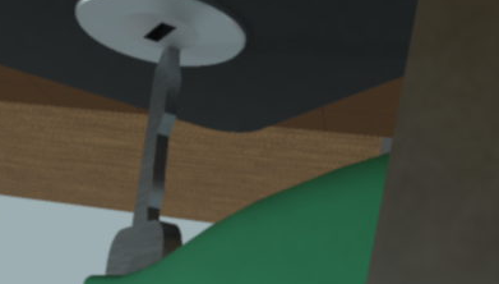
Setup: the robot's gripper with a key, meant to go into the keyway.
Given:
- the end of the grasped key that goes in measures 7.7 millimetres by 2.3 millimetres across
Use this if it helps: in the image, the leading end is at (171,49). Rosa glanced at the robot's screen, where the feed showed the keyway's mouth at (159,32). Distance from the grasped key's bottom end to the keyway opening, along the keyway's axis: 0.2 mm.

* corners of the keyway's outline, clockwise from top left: (142,37), (161,21), (177,27), (157,42)
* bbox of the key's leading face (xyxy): [163, 45, 180, 53]
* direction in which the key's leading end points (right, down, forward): [0.14, -0.98, 0.10]
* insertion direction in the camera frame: [0.18, -0.98, 0.09]
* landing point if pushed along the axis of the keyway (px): (172,48)

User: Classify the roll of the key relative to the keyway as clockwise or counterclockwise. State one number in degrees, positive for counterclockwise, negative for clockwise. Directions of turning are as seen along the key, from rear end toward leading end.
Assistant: 0

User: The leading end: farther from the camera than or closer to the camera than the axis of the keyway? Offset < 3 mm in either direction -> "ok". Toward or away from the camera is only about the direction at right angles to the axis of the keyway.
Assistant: farther

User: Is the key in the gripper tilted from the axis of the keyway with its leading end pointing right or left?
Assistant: left

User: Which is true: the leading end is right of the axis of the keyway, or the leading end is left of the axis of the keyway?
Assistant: right

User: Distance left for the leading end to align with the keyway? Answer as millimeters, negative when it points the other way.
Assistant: 2.6
